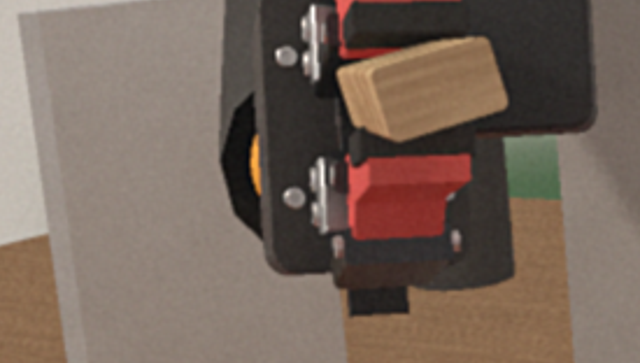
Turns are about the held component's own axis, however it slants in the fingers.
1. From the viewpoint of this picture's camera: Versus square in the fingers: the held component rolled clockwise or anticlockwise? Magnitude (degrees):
anticlockwise, 16 degrees
